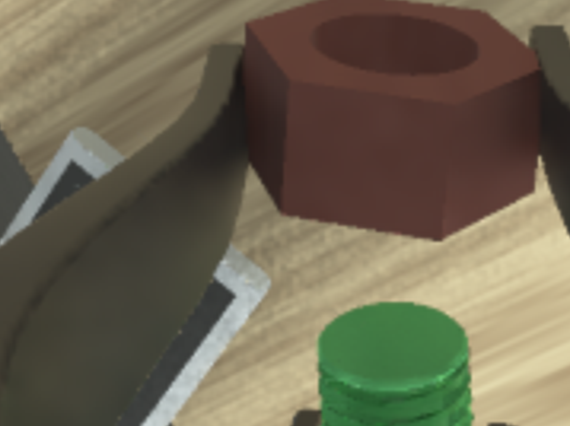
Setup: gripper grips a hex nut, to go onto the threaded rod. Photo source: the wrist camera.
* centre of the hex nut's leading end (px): (383, 171)
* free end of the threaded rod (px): (391, 339)
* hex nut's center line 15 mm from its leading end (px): (393, 58)
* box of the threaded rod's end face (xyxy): [320, 301, 463, 380]
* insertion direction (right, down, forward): [0.08, 0.95, 0.30]
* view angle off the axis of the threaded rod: 57.9°
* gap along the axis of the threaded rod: 22.1 mm
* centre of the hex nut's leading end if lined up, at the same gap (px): (381, 180)
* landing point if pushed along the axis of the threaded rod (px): (393, 327)
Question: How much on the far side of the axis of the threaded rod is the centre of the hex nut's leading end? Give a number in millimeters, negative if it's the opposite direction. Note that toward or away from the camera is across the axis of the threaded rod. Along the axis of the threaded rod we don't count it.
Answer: 2.7
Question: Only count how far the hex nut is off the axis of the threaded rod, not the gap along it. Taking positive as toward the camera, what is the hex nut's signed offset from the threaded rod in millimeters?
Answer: -2.7 mm
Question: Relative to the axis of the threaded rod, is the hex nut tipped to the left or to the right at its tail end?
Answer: right
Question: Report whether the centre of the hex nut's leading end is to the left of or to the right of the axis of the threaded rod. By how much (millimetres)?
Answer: right, 0.3 mm
